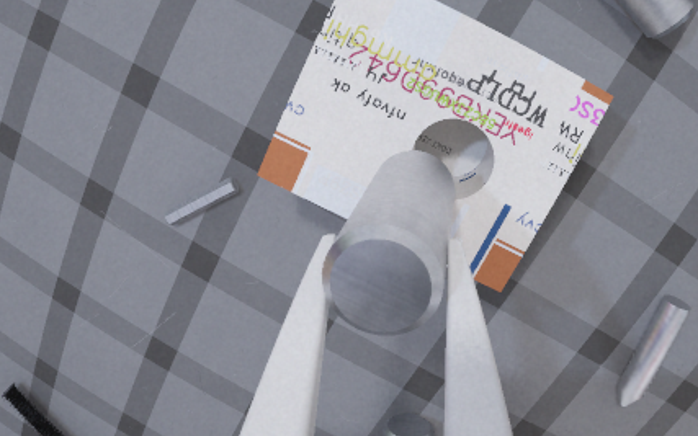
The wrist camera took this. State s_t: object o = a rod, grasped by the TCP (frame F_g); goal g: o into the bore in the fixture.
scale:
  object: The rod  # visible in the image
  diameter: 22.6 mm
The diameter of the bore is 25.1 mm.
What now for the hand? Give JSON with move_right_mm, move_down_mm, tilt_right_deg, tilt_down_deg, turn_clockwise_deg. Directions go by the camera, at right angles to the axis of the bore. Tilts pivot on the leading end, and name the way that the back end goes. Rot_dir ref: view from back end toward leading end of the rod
{"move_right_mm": 10.8, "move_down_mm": -4.8, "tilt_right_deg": 3, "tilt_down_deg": -1, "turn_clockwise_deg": 0}
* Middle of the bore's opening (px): (452, 159)
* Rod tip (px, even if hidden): (414, 188)
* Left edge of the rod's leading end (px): (381, 187)
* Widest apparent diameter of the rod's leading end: 67 px
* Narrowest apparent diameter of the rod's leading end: 64 px
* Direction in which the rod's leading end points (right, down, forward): [0.11, -0.35, 0.93]
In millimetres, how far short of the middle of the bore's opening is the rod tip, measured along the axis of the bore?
Hard to tell when looking along the axis: roughly 8 to 27 mm. A look from the side would help.
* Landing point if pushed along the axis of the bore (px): (416, 174)
